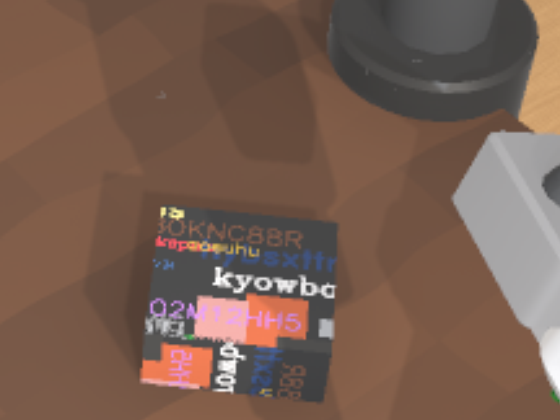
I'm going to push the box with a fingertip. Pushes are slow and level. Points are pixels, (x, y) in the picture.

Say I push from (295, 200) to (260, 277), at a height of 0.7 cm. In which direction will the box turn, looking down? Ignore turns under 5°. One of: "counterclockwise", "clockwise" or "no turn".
no turn
